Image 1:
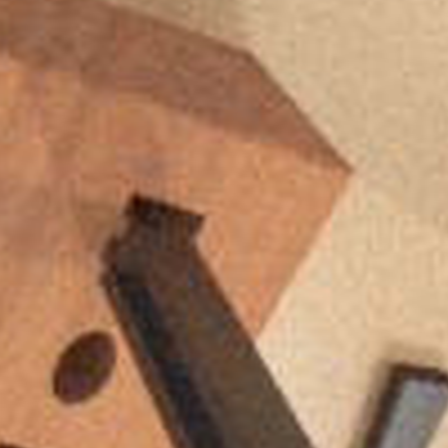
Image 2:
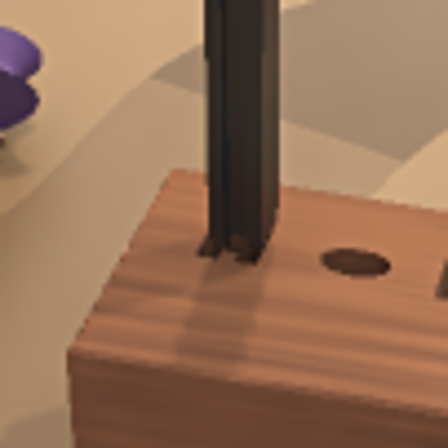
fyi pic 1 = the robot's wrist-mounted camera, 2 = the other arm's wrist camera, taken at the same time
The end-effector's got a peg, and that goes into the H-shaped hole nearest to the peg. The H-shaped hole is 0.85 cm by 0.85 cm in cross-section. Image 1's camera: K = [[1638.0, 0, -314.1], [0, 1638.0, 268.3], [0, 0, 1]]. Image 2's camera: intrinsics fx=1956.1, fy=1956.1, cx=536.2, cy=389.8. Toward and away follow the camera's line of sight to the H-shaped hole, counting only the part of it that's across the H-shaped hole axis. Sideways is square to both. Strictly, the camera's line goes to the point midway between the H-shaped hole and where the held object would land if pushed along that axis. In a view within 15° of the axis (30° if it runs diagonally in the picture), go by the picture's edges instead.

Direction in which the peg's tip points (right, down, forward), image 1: [0.02, -0.45, 0.89]
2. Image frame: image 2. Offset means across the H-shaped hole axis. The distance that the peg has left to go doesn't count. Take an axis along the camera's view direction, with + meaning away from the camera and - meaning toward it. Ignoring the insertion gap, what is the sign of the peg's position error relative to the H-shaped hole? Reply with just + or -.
-
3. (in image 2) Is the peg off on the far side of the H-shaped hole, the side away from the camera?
No
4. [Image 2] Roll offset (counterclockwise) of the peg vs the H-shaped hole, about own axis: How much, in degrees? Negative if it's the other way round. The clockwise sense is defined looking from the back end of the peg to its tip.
-2
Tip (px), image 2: (243, 230)
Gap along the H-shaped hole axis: 3 mm
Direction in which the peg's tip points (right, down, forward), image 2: [-0.09, 0.78, 0.62]
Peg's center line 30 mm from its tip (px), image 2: (242, 32)
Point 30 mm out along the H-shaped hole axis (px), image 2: (233, 47)
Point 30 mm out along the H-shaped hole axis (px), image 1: (230, 384)
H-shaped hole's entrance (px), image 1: (152, 238)
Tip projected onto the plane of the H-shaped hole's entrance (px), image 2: (243, 248)
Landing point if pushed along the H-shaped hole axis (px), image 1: (139, 248)
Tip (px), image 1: (145, 260)
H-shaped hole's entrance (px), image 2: (234, 243)
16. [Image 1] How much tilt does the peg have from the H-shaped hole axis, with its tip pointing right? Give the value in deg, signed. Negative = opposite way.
0
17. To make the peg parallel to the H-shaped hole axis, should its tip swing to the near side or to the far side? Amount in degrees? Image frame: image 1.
0°
